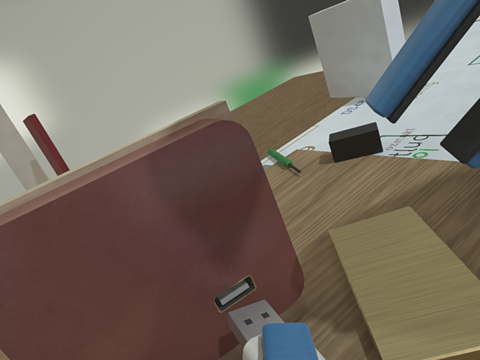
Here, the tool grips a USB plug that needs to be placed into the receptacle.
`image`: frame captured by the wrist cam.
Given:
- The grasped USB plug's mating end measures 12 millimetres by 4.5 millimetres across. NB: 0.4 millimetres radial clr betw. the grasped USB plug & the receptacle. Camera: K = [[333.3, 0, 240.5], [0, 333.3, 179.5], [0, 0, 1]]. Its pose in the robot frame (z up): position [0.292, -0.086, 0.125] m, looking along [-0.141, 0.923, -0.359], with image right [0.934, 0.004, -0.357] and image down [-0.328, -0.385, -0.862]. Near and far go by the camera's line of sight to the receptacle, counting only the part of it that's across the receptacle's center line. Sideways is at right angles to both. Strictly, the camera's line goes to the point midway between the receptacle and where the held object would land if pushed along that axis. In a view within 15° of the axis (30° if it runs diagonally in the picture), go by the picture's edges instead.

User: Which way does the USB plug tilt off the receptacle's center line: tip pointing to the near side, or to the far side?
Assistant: Near side

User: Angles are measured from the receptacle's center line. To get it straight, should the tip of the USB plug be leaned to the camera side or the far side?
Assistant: Lean it 9° to the far side.

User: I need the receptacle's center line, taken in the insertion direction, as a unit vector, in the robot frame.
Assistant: [-0.45, 0.89, 0.00]

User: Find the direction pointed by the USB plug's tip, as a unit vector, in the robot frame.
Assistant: [-0.44, 0.88, 0.16]

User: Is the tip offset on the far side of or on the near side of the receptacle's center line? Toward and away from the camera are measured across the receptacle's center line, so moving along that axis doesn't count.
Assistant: Far side

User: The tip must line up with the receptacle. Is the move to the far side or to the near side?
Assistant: Near side

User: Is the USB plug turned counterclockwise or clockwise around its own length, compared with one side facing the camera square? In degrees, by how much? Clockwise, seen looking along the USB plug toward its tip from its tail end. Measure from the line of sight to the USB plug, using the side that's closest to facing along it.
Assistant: Clockwise, 29°

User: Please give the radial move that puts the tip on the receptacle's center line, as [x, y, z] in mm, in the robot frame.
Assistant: [0.2, 0.1, 2.7]

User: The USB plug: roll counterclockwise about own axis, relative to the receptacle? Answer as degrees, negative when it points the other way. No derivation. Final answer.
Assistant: -21

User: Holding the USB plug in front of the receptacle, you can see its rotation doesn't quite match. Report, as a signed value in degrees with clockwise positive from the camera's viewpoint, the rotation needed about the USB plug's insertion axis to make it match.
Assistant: -21 degrees

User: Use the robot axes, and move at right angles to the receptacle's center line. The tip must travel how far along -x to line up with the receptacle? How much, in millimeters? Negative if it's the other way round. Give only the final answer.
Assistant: -0.2
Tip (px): (246, 311)
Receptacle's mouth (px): (235, 293)
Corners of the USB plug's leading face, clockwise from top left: (227, 311), (264, 298), (264, 310), (227, 324)
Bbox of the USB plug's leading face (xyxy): [227, 298, 264, 324]
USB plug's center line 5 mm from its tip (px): (255, 323)
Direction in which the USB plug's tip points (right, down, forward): [-0.47, -0.33, 0.82]
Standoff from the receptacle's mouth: 5.9 mm
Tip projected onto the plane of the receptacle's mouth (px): (238, 300)
